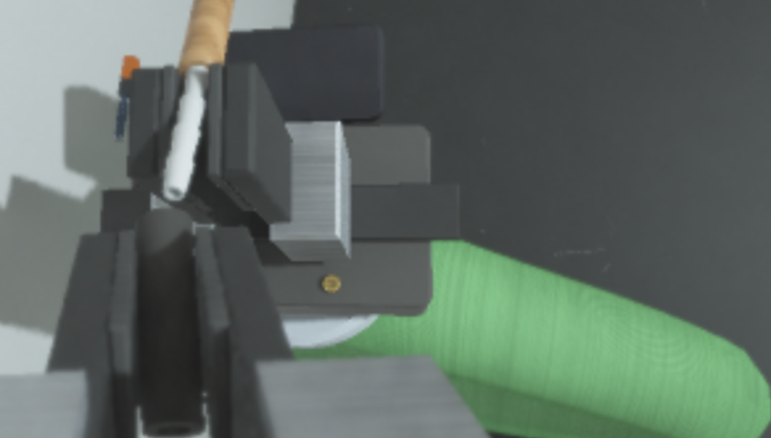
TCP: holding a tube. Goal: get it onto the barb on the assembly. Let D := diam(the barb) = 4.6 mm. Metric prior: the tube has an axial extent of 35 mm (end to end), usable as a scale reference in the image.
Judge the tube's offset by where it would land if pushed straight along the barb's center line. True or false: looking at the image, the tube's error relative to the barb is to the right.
False

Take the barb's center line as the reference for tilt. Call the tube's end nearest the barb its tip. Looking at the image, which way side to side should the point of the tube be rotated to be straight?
Right

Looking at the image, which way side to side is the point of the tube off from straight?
Left

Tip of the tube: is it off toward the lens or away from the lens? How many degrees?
Toward the lens, 9°

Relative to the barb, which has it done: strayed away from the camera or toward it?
away

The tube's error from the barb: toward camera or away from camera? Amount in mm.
Away from camera, 3 mm.
